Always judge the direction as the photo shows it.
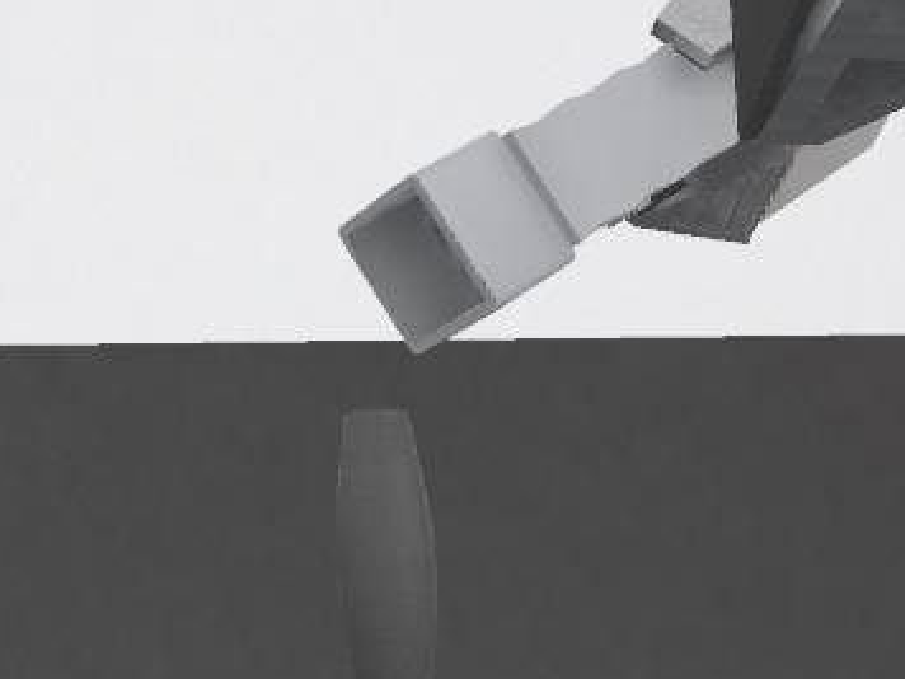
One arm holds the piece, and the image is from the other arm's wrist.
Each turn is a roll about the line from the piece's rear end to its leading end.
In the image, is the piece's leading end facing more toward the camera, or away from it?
Toward

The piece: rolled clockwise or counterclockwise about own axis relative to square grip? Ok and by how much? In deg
Clockwise, 27°

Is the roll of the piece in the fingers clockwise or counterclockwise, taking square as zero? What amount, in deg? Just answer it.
Clockwise, 27°
